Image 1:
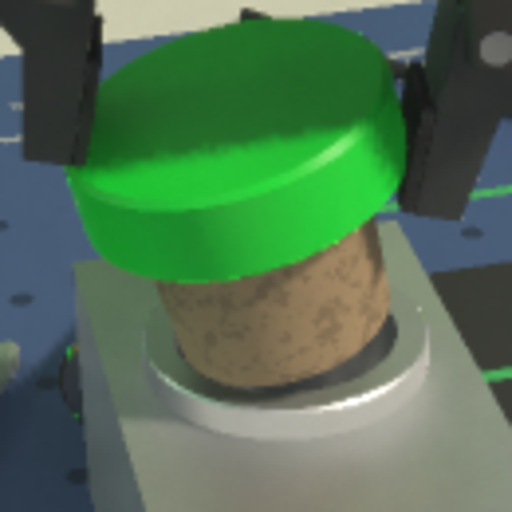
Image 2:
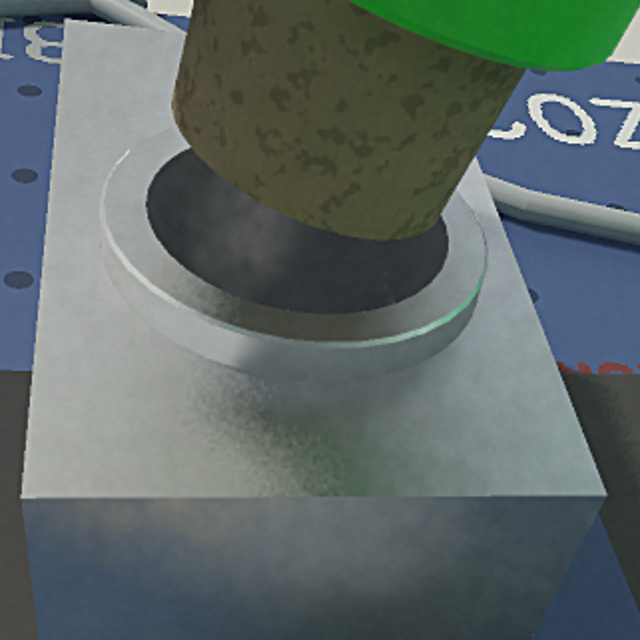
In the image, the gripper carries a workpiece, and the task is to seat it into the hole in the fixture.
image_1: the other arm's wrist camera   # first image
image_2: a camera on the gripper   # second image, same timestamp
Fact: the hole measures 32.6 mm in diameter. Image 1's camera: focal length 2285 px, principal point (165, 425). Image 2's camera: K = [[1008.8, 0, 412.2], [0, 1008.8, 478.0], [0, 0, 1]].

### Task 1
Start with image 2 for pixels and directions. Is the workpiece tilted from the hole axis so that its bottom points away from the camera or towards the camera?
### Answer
Towards
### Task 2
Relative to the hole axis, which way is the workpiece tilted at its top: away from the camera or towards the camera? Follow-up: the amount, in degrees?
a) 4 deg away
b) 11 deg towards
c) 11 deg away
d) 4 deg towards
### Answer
a
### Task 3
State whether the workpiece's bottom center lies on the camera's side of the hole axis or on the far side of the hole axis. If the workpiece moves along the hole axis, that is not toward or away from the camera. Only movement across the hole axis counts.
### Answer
Far side
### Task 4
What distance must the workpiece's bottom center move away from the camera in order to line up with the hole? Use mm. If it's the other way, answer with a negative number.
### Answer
-4.7
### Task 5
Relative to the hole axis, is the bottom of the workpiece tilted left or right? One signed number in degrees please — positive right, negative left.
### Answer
-13
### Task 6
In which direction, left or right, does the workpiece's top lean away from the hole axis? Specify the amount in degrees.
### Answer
13 deg right
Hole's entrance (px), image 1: (284, 331)
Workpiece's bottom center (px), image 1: (284, 317)
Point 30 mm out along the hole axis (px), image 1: (281, 145)
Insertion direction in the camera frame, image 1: [0.04, 0.83, 0.56]
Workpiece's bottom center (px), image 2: (312, 149)
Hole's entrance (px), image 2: (301, 215)
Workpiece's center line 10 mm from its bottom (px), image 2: (347, 64)
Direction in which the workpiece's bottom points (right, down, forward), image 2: [-0.41, 0.66, 0.63]
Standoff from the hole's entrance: 5.2 mm
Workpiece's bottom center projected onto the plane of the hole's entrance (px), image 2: (306, 191)
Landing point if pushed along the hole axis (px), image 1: (284, 348)
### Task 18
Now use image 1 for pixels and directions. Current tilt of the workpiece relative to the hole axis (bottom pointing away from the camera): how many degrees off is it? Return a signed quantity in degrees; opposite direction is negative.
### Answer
4
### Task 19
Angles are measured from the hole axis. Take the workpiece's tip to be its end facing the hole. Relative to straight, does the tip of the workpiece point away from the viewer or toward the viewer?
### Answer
away
